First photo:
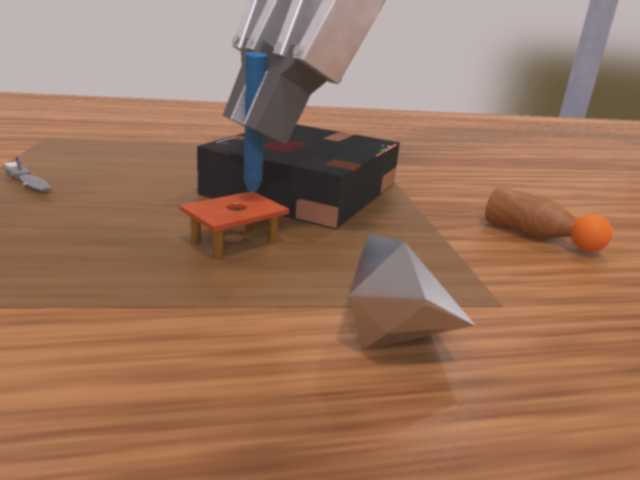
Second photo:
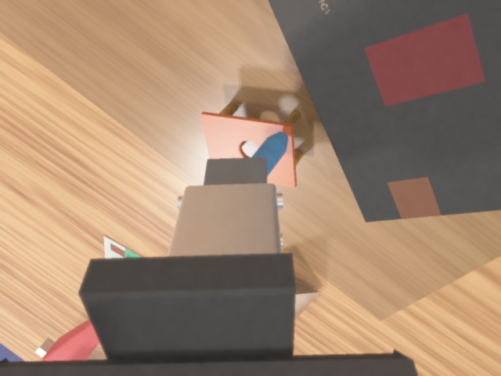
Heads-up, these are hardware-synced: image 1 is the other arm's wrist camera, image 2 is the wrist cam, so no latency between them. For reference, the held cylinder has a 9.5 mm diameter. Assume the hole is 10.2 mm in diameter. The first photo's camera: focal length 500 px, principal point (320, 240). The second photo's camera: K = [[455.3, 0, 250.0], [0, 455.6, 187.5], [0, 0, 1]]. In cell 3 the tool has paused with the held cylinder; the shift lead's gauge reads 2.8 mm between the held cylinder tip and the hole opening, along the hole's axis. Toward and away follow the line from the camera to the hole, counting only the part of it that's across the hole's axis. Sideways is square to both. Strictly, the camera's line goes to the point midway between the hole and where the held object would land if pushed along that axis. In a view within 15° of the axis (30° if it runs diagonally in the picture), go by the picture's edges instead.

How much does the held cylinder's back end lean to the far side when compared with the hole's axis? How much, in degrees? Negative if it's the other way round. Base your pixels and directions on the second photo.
8
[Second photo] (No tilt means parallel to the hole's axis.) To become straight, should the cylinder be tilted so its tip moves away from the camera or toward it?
It should be tilted so its tip moves away from the camera.
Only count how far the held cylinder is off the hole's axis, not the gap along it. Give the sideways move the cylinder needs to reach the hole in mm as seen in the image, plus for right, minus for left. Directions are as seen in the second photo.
-7 mm
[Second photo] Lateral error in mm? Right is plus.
7 mm
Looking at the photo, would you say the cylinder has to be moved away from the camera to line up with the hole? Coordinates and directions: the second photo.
Yes
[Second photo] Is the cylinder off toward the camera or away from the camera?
toward the camera
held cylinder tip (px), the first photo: (252, 189)
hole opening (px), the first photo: (236, 206)
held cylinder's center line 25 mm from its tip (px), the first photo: (253, 144)
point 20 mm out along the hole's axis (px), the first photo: (237, 167)
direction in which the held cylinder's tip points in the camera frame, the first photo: [-0.10, 0.85, 0.52]
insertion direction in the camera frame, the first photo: [-0.08, 0.91, 0.40]
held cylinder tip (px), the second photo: (282, 137)
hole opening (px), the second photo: (249, 151)
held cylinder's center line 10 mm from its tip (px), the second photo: (270, 152)
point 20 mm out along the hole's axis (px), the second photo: (228, 176)
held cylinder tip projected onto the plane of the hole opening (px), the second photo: (284, 133)
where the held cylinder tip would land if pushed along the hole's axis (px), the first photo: (252, 194)
